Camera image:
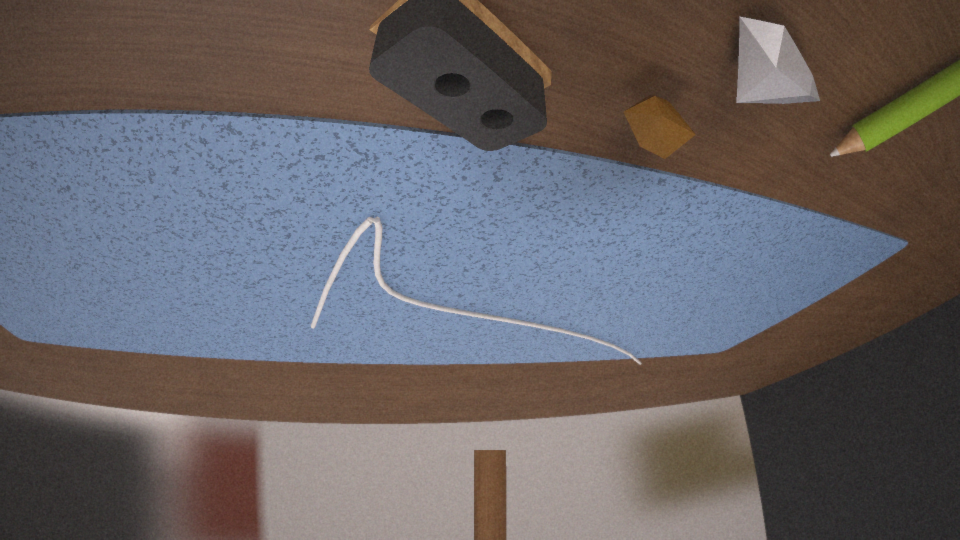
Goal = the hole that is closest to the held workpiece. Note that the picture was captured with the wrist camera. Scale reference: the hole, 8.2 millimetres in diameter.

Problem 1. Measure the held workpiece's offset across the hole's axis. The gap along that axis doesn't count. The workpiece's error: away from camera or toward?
Away from the camera.

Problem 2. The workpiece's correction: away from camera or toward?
Toward the camera.

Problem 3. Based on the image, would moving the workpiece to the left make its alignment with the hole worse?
Yes

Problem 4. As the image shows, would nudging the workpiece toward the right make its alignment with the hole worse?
No

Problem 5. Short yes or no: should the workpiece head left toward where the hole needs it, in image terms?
No
